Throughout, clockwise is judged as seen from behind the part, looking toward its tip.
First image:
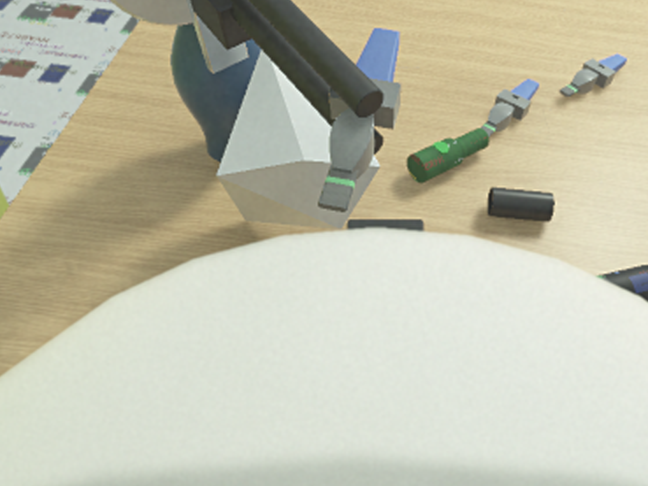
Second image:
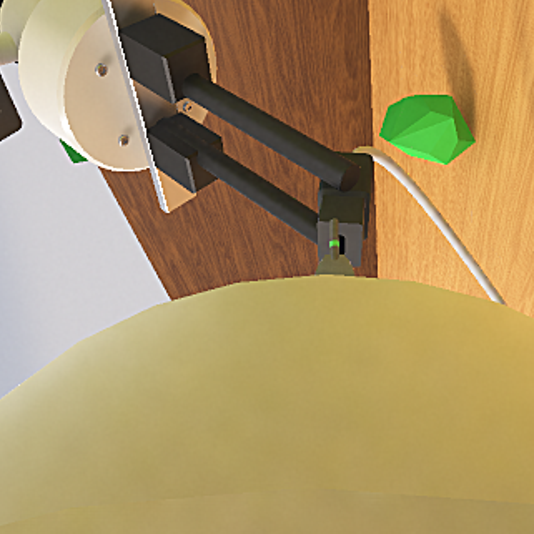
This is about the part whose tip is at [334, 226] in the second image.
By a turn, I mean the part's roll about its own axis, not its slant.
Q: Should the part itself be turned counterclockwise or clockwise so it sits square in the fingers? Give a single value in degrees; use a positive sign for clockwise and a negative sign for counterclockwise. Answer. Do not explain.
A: 0
